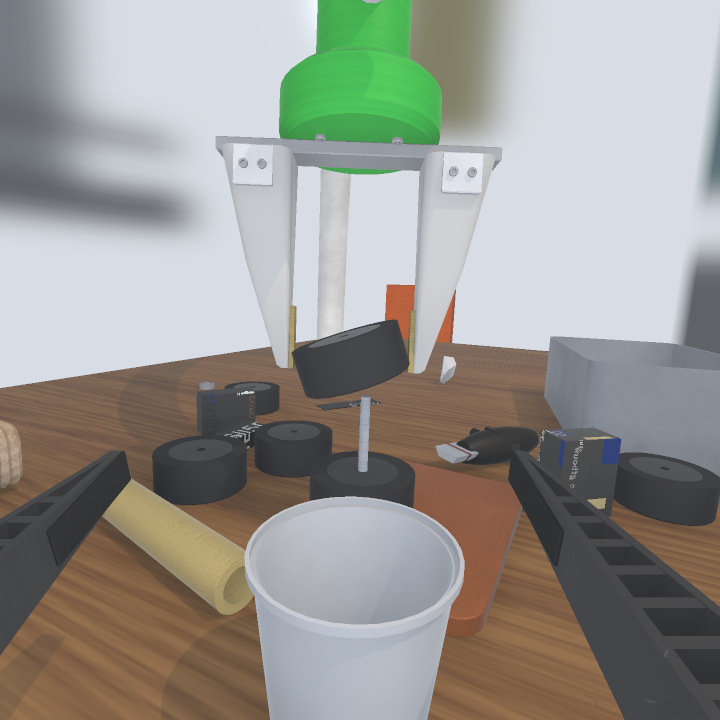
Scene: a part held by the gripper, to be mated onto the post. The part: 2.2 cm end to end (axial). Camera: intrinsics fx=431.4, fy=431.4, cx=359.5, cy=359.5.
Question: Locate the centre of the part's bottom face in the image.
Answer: (357, 379)
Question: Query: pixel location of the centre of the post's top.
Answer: (365, 396)
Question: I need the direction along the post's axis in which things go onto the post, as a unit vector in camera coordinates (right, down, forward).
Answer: [-0.04, 0.99, 0.15]
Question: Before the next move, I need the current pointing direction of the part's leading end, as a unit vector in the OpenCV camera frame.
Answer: [0.29, 0.95, 0.16]
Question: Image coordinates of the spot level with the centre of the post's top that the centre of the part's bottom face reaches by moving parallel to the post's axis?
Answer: (357, 396)
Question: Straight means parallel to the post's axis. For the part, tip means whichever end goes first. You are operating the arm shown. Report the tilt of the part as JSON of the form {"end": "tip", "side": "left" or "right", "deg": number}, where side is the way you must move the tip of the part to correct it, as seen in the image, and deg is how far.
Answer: {"end": "tip", "side": "left", "deg": 19}
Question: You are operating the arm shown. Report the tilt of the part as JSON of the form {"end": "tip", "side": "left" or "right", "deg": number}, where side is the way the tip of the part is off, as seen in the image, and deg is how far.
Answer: {"end": "tip", "side": "right", "deg": 19}
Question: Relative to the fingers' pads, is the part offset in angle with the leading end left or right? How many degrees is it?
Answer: 19 degrees right
